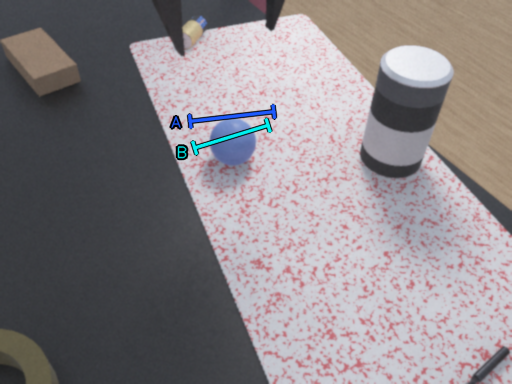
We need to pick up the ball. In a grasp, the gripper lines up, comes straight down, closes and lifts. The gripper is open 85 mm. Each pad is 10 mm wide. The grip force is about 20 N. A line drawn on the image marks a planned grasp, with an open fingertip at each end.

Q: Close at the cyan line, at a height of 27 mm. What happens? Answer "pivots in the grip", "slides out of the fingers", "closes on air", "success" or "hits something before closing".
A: success

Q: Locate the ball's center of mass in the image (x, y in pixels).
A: [232, 141]
